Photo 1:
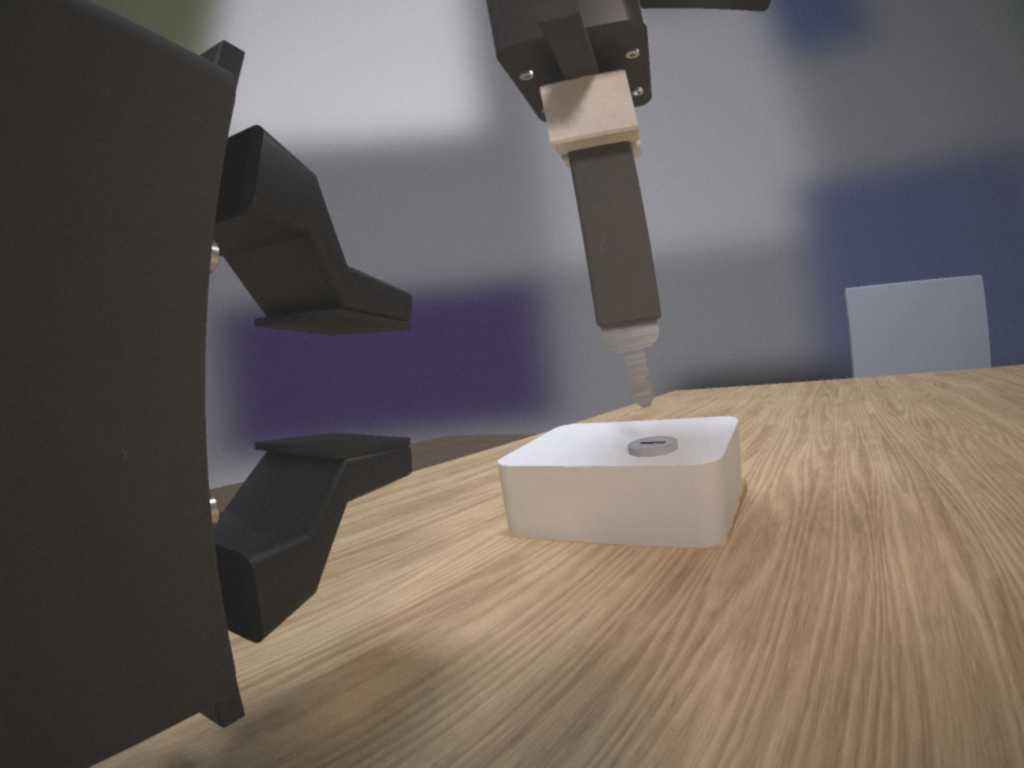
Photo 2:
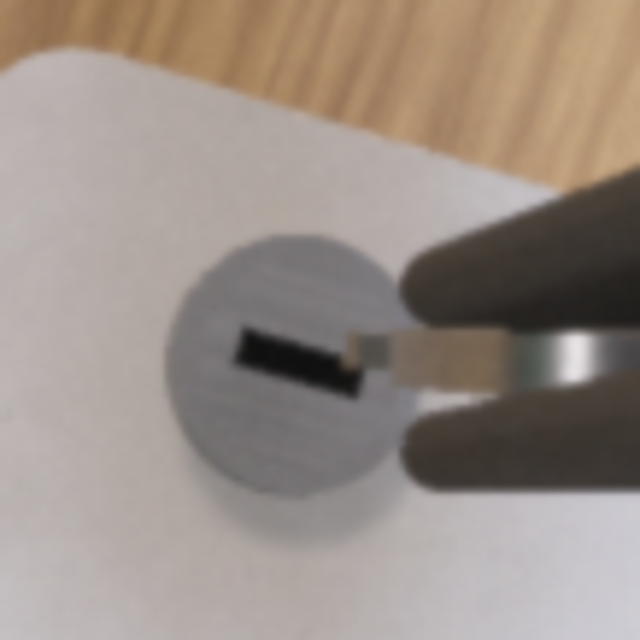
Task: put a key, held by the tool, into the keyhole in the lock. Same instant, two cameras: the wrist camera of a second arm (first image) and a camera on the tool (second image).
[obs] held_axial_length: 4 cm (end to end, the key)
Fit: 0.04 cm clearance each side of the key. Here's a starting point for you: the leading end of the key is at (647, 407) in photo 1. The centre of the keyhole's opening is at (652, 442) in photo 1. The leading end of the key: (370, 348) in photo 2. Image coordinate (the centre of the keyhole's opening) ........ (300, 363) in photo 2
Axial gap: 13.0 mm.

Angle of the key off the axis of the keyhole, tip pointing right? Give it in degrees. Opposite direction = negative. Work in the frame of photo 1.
5
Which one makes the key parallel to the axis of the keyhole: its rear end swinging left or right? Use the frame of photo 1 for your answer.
Right
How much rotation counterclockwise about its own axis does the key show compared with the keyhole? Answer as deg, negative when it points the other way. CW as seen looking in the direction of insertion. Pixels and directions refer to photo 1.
15
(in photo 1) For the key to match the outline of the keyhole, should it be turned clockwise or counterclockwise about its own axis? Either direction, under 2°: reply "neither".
Clockwise
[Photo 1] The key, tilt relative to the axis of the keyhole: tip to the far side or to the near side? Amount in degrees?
Near side, 7°
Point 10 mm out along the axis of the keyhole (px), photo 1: (649, 415)
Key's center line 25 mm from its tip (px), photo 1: (632, 337)
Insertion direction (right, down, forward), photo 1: [0.15, 0.98, 0.11]
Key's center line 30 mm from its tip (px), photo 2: (606, 363)
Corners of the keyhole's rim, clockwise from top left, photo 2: (241, 325), (368, 362), (358, 401), (231, 365)
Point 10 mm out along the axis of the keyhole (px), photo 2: (346, 349)
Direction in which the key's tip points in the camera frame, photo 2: [-0.25, -0.14, 0.96]
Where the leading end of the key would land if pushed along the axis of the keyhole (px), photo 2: (308, 367)
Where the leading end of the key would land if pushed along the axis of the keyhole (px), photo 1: (650, 442)
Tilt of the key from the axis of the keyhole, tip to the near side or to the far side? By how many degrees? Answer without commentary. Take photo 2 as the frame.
Near side, 3°
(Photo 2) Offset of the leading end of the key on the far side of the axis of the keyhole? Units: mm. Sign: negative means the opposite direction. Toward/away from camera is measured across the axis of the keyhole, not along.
0.5
